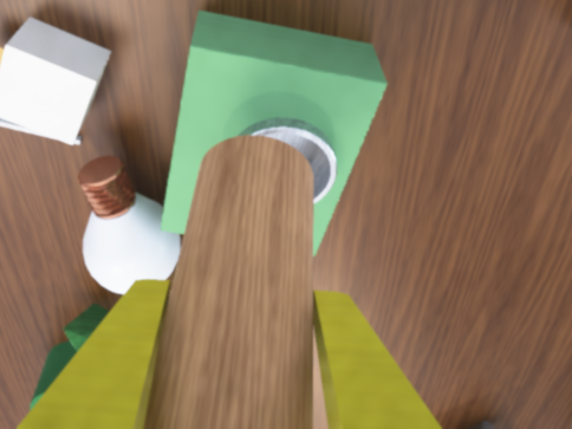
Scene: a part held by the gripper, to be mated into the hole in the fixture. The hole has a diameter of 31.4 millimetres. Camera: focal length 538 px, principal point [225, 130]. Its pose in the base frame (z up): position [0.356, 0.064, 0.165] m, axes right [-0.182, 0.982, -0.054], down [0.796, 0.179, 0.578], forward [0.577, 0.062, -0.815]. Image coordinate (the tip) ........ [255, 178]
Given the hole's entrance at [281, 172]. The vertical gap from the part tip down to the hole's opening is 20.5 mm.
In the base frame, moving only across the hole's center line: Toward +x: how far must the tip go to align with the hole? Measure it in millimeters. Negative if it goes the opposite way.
13

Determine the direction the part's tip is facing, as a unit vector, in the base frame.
[-0.10, 0.05, -0.99]

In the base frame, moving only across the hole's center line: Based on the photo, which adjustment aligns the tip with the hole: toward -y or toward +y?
+y

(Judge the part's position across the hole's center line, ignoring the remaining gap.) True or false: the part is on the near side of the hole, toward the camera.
True

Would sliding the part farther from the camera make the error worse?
No

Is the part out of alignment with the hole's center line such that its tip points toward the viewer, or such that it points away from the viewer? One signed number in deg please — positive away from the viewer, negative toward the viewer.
-5

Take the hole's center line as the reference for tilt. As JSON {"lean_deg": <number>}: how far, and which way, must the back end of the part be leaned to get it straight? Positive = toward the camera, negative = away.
{"lean_deg": 5}

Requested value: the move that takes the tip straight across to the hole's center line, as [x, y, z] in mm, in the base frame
[13.0, 11.0, 0.0]

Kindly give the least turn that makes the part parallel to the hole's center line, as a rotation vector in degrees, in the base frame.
[-3, -6, 0]

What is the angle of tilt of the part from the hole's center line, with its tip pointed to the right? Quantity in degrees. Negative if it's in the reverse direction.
4

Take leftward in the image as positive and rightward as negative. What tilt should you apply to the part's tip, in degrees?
4°

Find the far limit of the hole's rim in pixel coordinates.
[281, 208]

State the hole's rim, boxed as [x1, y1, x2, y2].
[232, 133, 330, 208]

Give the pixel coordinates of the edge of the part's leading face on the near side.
[253, 135]

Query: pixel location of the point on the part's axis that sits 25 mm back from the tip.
[247, 253]

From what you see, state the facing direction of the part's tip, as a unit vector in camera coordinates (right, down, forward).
[0.13, -0.64, 0.75]

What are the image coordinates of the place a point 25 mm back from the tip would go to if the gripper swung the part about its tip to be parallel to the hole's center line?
[254, 247]

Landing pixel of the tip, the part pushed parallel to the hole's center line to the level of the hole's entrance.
[256, 134]
